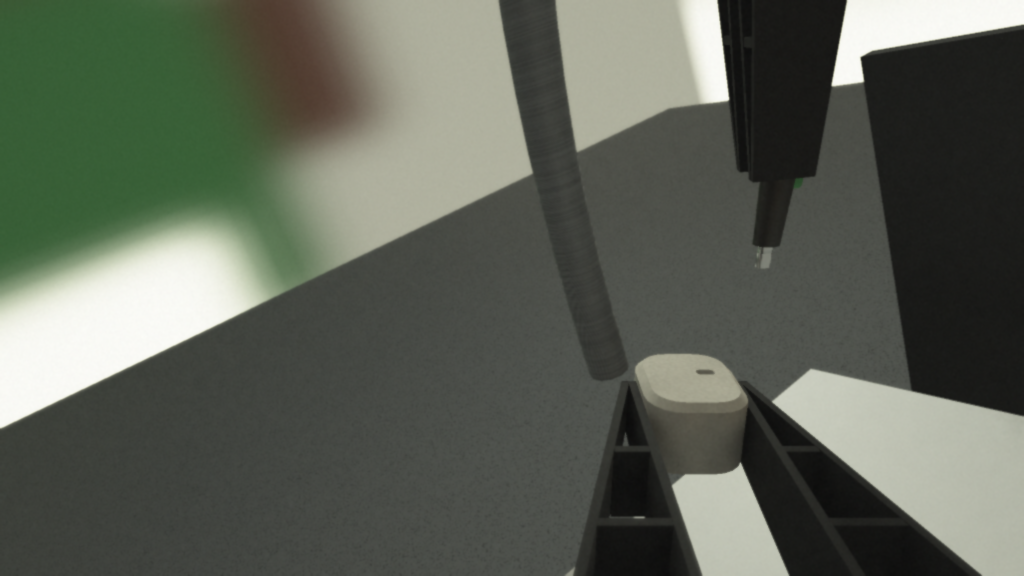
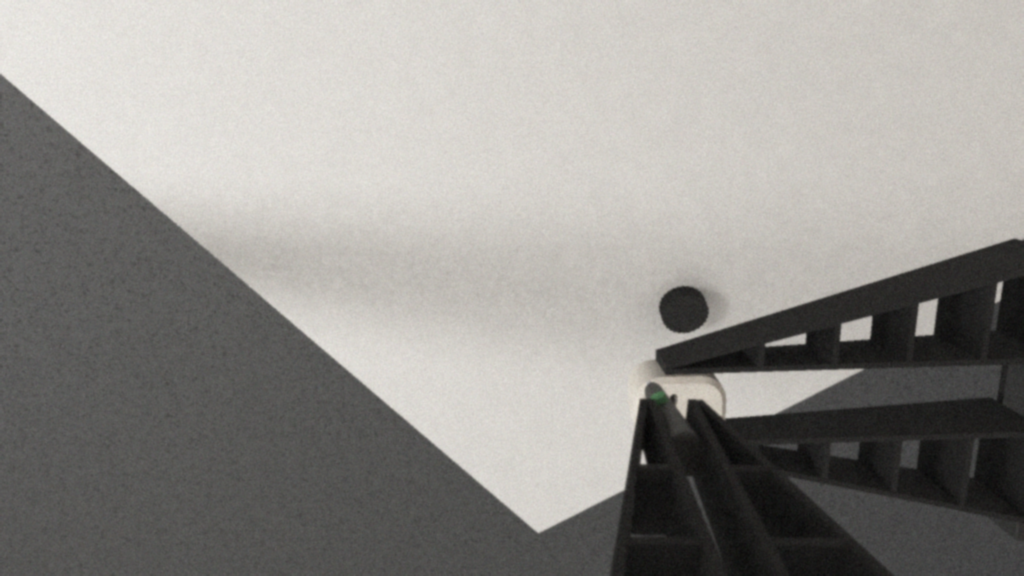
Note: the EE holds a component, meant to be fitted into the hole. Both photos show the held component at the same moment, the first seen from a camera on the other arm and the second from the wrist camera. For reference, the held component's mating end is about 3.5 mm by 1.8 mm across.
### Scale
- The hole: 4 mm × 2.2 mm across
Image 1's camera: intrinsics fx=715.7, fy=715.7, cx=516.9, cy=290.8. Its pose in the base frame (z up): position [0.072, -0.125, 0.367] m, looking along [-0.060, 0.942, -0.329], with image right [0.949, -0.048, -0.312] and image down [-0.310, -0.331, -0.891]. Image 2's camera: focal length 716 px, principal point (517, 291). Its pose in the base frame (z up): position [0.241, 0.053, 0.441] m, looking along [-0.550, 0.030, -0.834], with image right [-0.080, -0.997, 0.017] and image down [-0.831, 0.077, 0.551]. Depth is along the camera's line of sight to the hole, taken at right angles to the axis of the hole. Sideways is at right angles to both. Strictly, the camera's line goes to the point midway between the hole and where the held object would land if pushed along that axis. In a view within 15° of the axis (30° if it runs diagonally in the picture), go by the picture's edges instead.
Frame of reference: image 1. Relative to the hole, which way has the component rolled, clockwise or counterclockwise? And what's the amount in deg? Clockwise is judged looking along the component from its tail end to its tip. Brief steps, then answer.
Across its tip, its midline runs from (756, 267) to (768, 266)
Matched to the hole, that would run from (754, 266) to (769, 267)
So it's rolled about 24° counterclockwise
So: 24° counterclockwise
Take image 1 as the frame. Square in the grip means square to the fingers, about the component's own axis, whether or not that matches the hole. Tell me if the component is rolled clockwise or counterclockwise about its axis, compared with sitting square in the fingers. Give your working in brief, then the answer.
Across its tip, its midline runs from (756, 267) to (768, 266)
Square in the fingers, that would run from (754, 266) to (770, 267)
So it's rolled about 26° counterclockwise
So: Counterclockwise
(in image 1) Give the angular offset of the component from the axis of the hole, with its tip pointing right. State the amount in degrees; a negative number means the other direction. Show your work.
Tip at (762, 267)
10 mm back along its center line: (769, 224)
If it were straight, that would be at (767, 223)
The difference has a component of 2.4 px right
At about 4.78 px/mm, that's 2.4 / 4.78 = 0.5 mm
Its tail end leans asin(0.5 / 10) = 3° that way, so its tip points left
So: -3
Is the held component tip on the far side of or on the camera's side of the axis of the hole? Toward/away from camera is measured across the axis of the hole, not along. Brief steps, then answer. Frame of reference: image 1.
Image 1: tip at (762, 267), hole at (705, 372)
Image 2: tip at (650, 386), hole at (674, 400)
Let g be the gap along the axis, d the offset away from image 1's camera, and s the offset to the right in image 1
s ≈ 9.6 mm
In image 1 it looks 24.9 mm out along the axis: 0.91 g + 0.42 d - 0.01 s = 24.9
In image 2 it looks -5.7 mm out along the axis: 0.45 g - 0.61 d - 0.65 s = -5.7
Solving: g = 20.8 mm, d = 14.5 mm
So: Far side
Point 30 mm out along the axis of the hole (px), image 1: (718, 241)
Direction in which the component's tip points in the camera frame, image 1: [-0.05, 0.93, 0.35]
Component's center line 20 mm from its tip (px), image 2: (667, 416)
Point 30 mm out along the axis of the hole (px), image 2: (698, 450)
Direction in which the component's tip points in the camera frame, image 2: [-0.01, -0.22, 0.98]
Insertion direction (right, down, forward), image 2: [0.01, -0.26, 0.96]
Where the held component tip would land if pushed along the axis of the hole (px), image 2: (638, 357)
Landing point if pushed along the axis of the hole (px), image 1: (752, 352)
